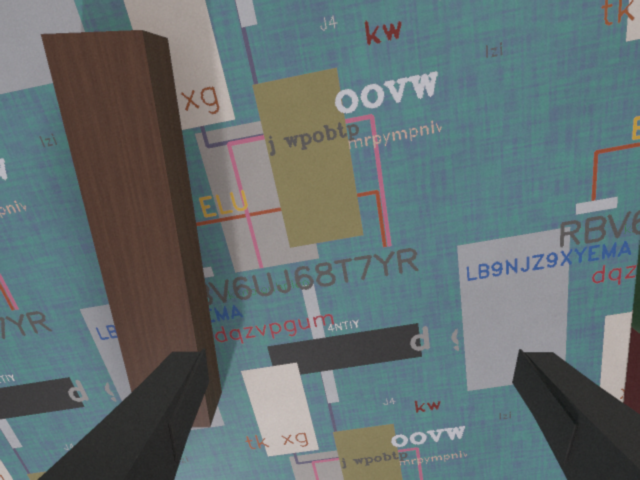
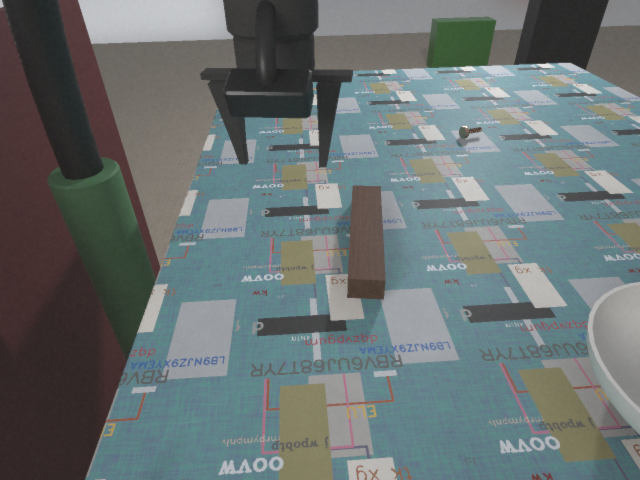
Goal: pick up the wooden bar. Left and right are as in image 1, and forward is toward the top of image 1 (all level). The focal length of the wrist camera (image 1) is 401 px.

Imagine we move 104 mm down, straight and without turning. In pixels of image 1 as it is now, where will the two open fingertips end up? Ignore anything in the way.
(266, 223) and (416, 223)

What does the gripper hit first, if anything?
The table
